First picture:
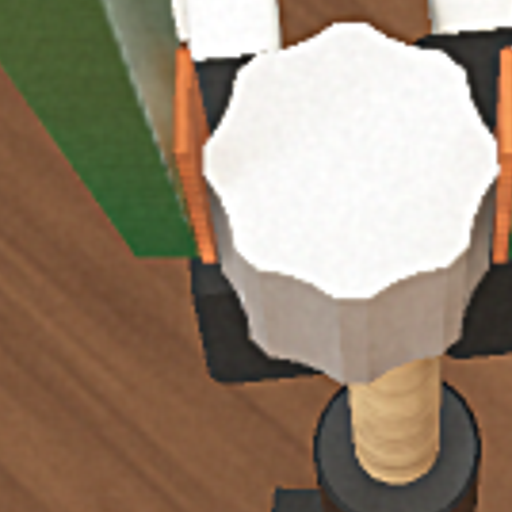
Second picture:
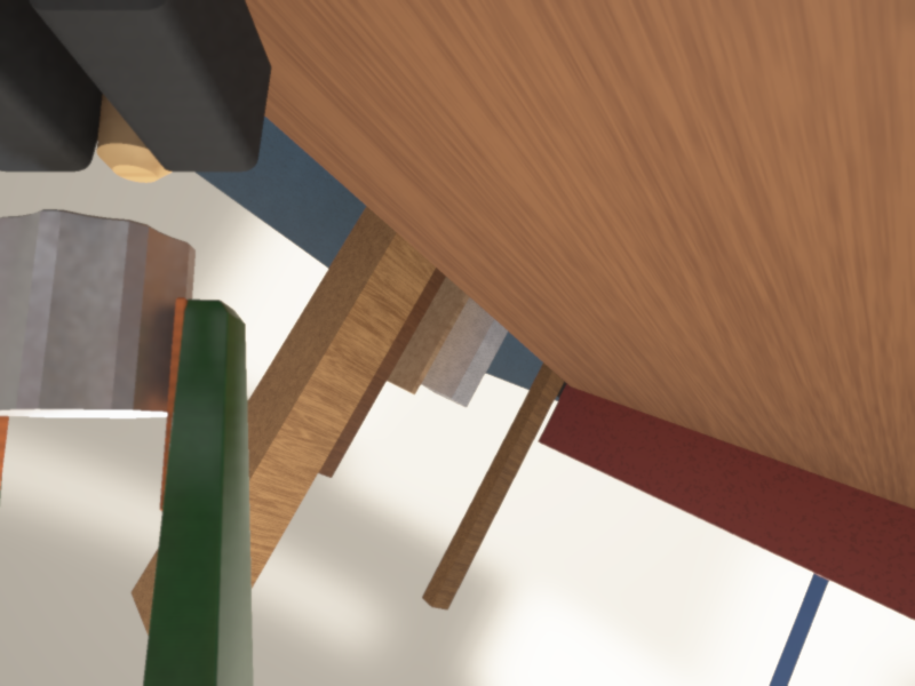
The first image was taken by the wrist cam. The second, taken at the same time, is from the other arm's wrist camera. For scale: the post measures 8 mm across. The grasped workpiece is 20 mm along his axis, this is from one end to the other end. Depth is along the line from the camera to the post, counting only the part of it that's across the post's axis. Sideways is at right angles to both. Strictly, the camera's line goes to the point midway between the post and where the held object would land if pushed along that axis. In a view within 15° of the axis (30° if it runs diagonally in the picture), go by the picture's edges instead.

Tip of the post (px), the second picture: [135, 174]
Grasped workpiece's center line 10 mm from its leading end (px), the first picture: [353, 210]
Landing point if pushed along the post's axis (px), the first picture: [358, 294]
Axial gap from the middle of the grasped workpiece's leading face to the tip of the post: 9 mm
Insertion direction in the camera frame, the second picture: [0.00, -0.99, 0.15]
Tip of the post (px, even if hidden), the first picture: [391, 295]
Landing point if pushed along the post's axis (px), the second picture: [112, 172]
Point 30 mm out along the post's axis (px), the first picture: [385, 157]
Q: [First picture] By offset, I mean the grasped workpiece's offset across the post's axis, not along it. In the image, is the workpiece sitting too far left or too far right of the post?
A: Left
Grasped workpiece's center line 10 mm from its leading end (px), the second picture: [96, 328]
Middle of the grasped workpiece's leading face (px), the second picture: [105, 243]
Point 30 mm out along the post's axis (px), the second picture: [110, 430]
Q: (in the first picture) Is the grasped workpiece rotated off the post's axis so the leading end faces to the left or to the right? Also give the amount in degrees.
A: Left, 1°
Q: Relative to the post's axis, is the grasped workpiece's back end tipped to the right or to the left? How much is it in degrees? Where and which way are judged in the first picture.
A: Right, 1°
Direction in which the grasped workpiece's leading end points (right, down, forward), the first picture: [-0.01, 0.27, 0.96]
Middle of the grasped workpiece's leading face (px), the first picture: [355, 258]
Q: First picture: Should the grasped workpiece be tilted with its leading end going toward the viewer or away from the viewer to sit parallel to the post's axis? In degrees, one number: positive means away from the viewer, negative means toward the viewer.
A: +1
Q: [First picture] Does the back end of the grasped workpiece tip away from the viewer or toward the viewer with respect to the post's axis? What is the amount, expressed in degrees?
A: Away, 1°
